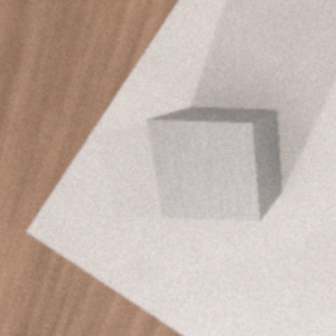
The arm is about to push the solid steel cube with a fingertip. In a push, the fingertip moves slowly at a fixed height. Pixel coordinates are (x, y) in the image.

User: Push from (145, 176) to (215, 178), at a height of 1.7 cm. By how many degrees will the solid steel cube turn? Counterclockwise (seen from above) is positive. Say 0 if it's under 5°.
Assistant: 13
